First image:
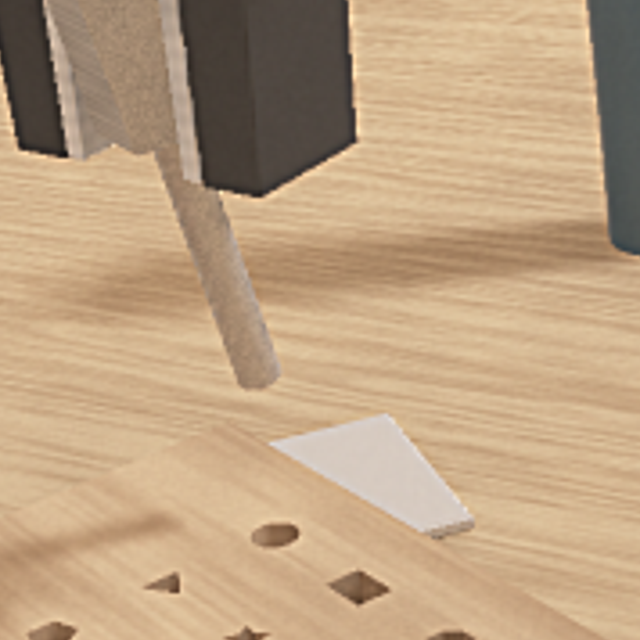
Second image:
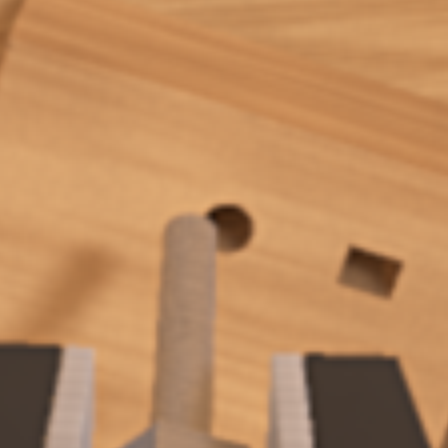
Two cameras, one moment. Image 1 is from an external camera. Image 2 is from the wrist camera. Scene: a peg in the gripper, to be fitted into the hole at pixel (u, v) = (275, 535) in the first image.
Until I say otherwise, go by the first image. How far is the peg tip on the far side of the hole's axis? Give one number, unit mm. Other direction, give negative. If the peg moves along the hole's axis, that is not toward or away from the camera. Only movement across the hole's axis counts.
6.4

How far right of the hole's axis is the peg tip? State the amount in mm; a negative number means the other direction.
0.6

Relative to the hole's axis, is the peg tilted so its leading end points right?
yes

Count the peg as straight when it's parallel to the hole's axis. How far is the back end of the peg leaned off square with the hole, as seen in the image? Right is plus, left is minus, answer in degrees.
-10°

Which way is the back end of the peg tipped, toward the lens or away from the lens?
Toward the lens

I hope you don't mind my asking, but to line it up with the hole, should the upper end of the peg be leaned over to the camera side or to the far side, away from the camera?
Far side

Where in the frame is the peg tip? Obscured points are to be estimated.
(259, 375)

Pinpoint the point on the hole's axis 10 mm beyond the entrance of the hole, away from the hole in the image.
(264, 457)

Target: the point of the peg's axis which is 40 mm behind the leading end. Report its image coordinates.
(152, 78)

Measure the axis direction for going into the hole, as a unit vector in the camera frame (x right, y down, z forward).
[0.13, 0.89, 0.43]

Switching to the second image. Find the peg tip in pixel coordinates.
(189, 235)

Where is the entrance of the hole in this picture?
(227, 228)

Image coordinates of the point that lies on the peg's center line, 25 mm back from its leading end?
(182, 405)

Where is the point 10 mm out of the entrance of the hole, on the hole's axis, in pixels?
(228, 262)

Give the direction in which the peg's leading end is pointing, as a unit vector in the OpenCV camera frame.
[0.01, -0.48, 0.88]

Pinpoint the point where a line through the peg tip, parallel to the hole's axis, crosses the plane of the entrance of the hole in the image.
(191, 180)

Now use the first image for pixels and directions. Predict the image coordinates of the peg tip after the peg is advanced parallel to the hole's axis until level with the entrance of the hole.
(276, 506)
